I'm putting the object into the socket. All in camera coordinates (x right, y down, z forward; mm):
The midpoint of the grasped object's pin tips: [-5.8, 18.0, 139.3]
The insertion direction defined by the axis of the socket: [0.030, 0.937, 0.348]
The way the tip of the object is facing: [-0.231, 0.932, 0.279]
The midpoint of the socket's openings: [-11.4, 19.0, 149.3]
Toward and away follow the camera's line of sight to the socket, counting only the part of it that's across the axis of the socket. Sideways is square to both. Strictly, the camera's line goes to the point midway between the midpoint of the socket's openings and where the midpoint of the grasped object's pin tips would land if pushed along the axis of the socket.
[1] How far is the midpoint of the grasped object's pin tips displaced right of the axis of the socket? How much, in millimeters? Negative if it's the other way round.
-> 5.0
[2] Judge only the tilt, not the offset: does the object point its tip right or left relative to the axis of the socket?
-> Left
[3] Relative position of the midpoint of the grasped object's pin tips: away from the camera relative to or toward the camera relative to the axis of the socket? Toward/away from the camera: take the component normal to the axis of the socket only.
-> Toward
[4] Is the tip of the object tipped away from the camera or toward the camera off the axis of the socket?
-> Toward
